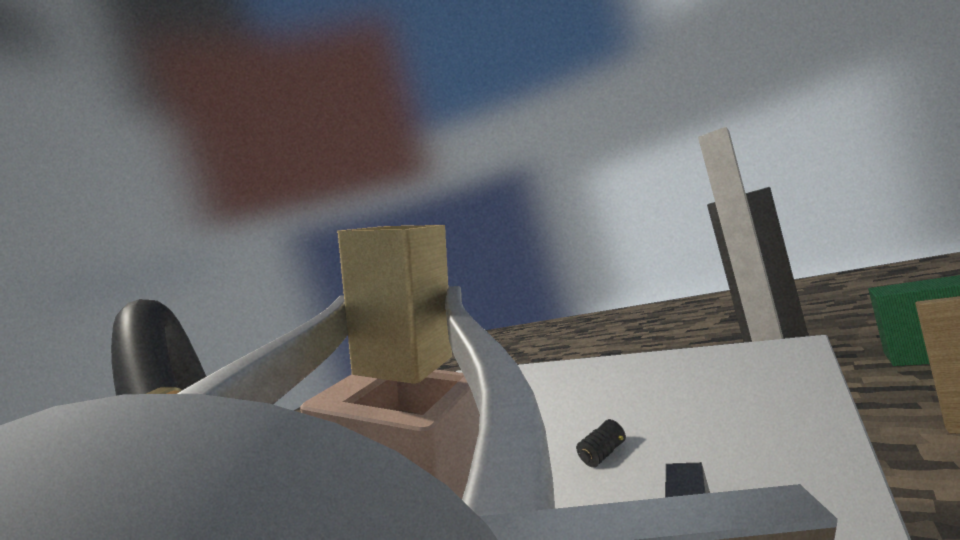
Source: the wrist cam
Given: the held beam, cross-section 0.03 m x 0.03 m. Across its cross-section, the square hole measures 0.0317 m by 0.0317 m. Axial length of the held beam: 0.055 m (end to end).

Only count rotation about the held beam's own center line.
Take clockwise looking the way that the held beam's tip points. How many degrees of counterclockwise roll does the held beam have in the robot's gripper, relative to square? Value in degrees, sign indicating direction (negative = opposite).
-24
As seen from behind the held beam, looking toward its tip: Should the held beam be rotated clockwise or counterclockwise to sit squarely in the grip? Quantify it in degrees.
24° counterclockwise
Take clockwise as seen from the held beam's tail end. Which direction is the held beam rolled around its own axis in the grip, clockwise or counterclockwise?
Clockwise
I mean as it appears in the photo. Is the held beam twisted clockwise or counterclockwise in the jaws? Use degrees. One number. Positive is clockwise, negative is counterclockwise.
24
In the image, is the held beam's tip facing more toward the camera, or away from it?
Away
